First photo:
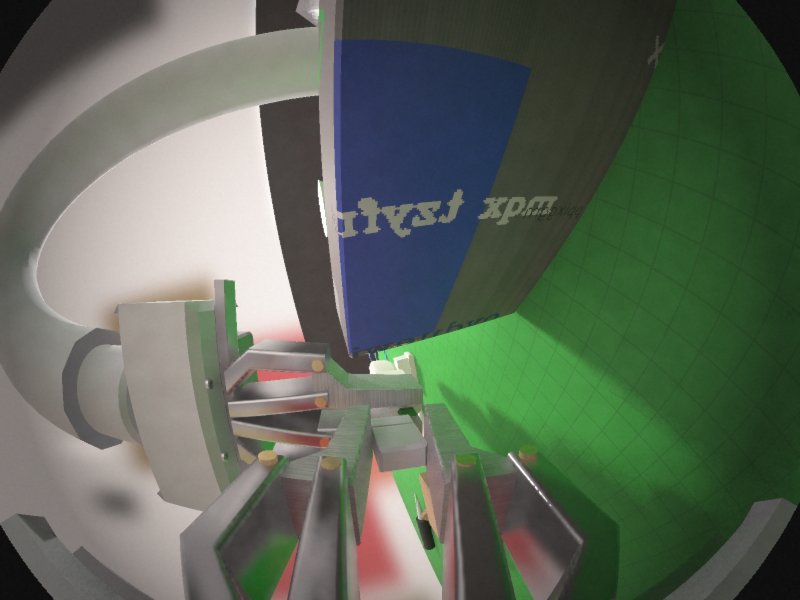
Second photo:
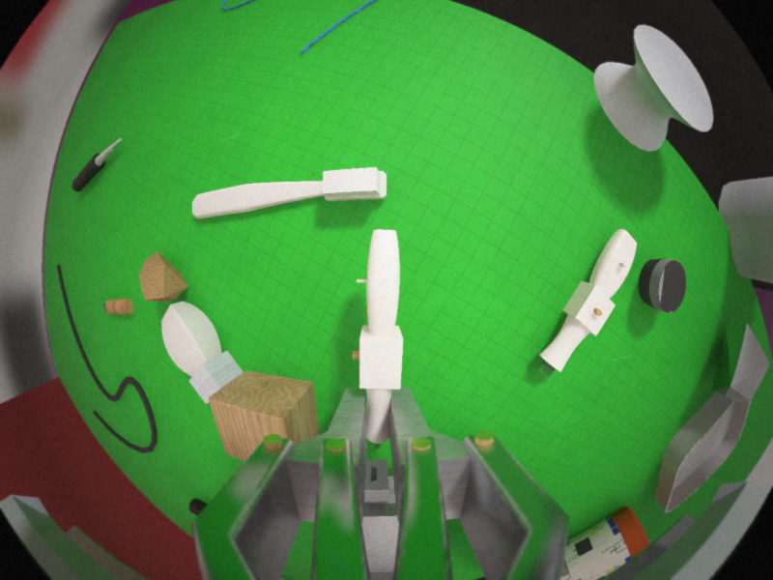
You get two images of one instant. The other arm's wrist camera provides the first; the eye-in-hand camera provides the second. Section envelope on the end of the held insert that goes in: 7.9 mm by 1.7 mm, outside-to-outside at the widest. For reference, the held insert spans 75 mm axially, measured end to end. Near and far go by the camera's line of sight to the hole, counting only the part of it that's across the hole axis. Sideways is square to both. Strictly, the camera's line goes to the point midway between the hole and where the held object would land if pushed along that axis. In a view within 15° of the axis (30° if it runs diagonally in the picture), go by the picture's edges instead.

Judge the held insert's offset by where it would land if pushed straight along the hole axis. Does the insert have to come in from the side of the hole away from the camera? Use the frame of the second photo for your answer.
Yes

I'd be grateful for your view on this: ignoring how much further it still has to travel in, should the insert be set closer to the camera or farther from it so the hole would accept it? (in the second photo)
closer

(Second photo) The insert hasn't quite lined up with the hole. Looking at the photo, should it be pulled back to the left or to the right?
It should be pulled back to the left.

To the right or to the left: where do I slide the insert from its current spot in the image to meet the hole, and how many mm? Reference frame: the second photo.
To the left, 2 mm

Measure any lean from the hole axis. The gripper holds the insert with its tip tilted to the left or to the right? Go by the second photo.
The tip is tilted to the left.

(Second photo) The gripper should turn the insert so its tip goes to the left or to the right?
So the tip goes to the right.

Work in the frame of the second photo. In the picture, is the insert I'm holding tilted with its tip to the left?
Yes
